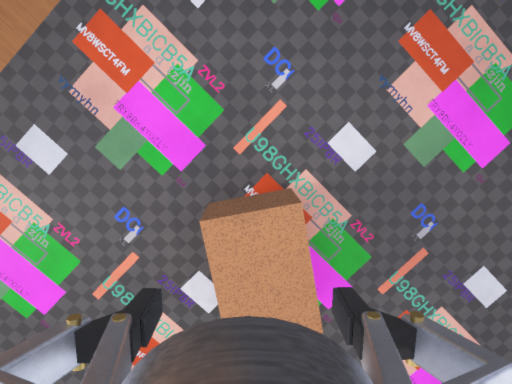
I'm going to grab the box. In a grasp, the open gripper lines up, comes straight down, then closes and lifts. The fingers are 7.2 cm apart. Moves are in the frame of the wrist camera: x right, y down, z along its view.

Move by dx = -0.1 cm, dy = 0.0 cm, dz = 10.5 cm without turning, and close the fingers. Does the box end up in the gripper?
No.

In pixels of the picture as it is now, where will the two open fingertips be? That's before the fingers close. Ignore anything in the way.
(201, 254) and (298, 254)

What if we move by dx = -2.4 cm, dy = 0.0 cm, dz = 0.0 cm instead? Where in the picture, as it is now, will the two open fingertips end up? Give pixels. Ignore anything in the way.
(105, 301) and (275, 300)
